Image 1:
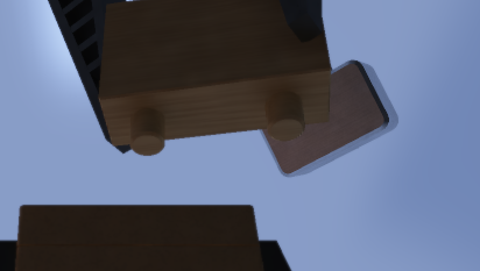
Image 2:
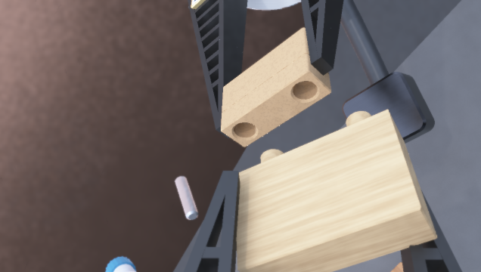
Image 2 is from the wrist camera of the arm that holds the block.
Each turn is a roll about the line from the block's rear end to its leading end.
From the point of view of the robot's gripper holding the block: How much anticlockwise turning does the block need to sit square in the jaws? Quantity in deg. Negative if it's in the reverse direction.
-28

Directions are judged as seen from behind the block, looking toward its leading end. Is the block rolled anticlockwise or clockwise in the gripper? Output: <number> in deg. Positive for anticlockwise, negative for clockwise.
+28

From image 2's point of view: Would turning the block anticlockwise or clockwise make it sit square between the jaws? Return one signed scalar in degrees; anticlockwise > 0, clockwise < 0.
-28
